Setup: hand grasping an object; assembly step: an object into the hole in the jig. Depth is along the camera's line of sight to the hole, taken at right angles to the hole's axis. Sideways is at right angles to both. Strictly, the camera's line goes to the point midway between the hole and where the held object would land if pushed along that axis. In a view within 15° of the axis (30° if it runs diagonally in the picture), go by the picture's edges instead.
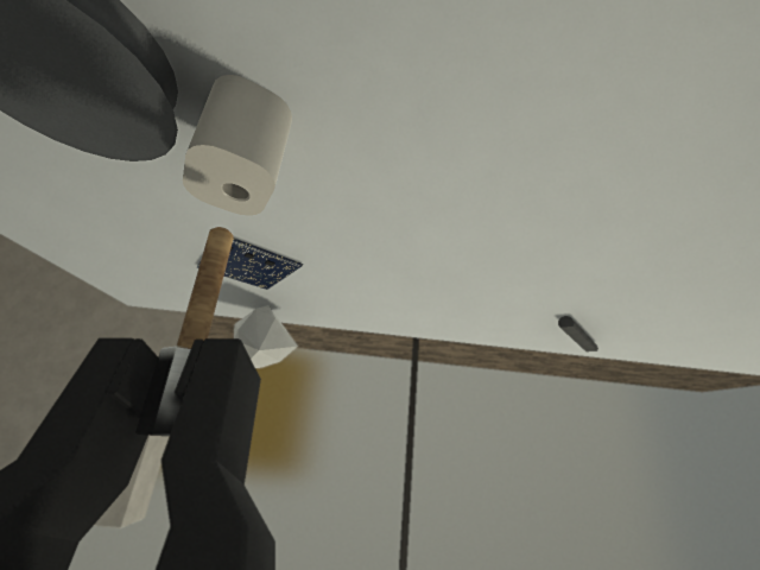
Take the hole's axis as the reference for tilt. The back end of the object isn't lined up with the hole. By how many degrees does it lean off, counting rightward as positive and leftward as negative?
+2°
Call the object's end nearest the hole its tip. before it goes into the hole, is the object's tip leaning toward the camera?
no
